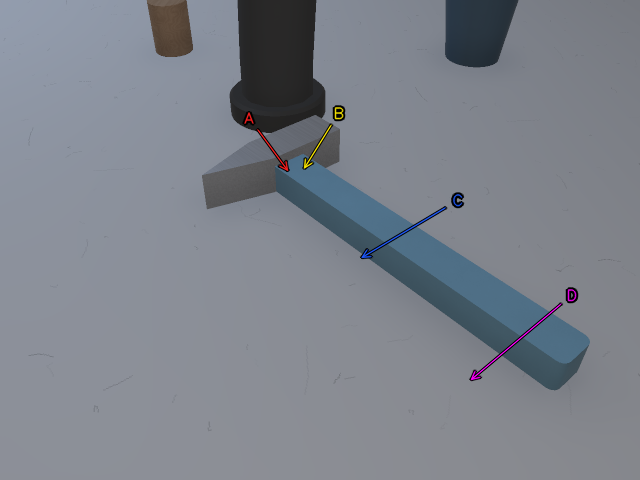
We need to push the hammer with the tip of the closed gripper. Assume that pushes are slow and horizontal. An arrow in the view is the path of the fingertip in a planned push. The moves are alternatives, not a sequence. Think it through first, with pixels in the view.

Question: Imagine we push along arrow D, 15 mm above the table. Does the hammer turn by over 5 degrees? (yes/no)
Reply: Center of mass: (294, 168)
Path: (560, 304) to (471, 379)
Looking along the push, its line passes 218 mm left of the center of mass.
Pushing on the left turns it clockwise.
Answer: yes

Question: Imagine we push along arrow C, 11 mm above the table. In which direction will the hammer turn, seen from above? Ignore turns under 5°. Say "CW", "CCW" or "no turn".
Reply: Center of mass: (294, 168)
Path: (445, 207) to (362, 257)
Looking along the push, its line passes 108 mm left of the center of mass.
Pushing on the left turns it clockwise.
Answer: CW
